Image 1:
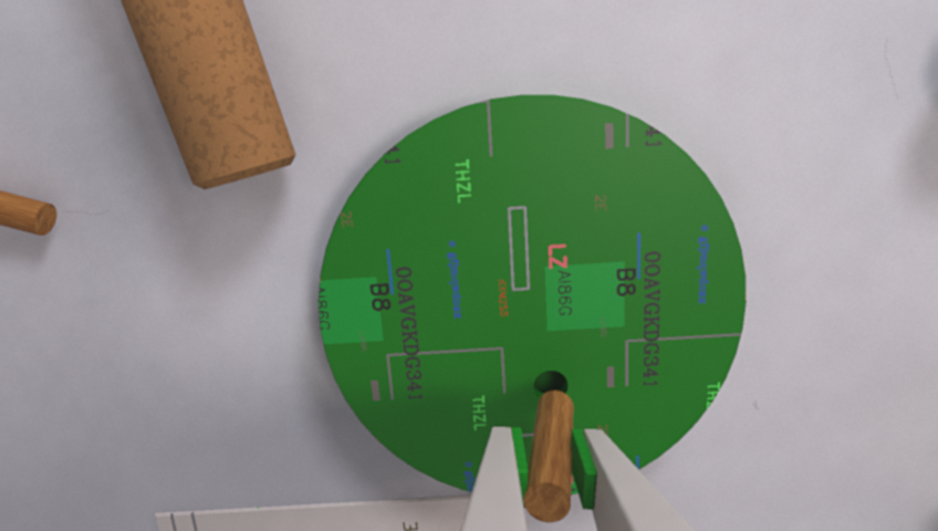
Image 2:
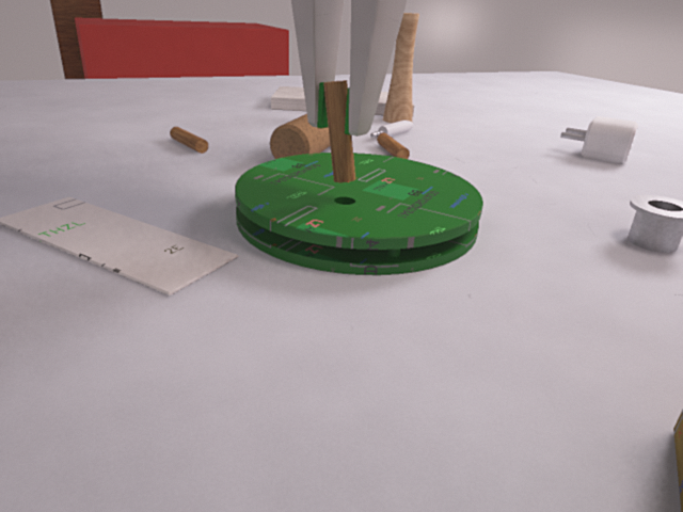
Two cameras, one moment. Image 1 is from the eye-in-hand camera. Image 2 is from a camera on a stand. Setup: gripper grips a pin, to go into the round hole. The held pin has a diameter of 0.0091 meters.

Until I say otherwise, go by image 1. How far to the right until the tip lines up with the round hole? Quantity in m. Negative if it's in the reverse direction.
0.000
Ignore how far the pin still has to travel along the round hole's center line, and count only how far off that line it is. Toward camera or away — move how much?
1 mm toward the camera.
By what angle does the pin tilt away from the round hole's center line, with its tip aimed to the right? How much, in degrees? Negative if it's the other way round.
9
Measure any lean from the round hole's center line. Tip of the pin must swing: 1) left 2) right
1
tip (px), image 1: (555, 406)
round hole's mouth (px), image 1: (550, 386)
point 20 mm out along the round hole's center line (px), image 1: (561, 424)
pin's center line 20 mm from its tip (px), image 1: (551, 449)
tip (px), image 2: (344, 179)
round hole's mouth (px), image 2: (344, 200)
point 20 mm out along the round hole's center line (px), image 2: (347, 154)
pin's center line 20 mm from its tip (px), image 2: (340, 130)
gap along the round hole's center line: 0.009 m
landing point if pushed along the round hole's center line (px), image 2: (343, 201)
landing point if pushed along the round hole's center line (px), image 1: (550, 389)
